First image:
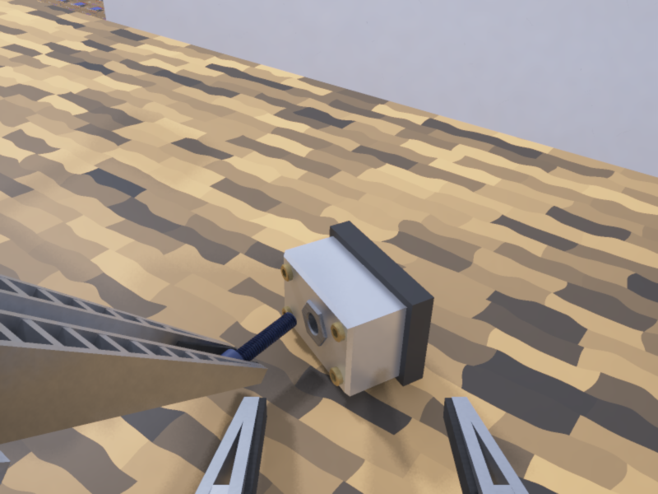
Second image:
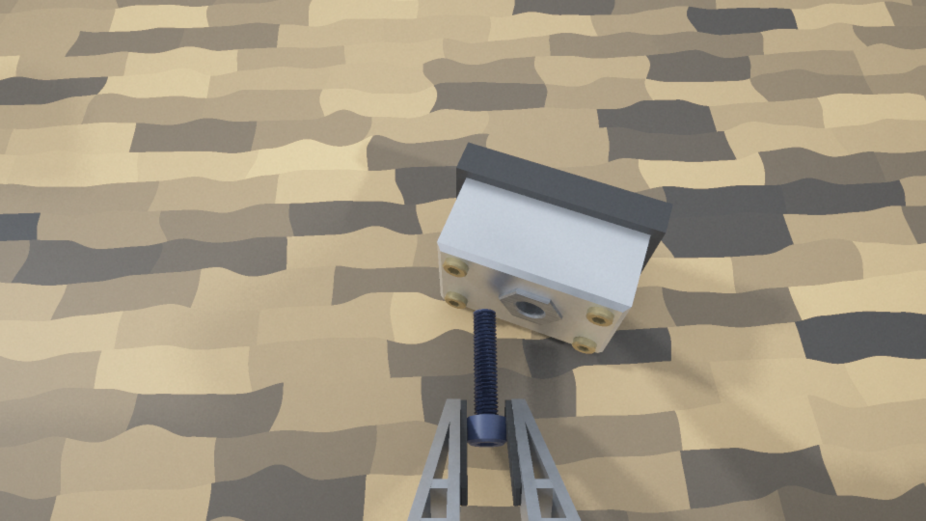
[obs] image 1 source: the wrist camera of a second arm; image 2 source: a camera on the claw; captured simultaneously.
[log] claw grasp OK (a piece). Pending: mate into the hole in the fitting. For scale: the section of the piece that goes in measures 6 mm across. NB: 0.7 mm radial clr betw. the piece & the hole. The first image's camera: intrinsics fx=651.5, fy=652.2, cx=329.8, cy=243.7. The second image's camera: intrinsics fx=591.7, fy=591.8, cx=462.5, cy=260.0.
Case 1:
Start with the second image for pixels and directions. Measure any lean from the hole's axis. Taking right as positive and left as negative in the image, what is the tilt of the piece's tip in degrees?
-21°
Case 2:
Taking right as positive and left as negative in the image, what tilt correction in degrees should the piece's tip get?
21°
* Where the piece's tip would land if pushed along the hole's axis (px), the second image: (488, 303)
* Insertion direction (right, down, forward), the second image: [0.35, -0.83, 0.44]
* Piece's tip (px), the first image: (291, 319)
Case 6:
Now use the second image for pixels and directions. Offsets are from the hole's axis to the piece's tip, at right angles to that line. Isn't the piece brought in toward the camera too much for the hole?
No
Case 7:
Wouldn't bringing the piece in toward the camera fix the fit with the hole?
Yes
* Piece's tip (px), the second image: (484, 312)
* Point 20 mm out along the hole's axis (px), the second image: (503, 384)
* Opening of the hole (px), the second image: (529, 310)
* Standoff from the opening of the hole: 2.7 mm
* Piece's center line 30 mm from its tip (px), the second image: (486, 432)
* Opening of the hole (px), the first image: (312, 323)
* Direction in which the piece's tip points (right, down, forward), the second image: [0.00, -0.90, 0.44]
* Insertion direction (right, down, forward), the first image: [0.87, -0.26, 0.42]
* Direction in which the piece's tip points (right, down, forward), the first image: [0.64, -0.44, 0.63]
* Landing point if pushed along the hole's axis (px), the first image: (297, 316)
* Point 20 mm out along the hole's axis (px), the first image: (258, 343)
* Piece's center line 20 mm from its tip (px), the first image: (250, 349)
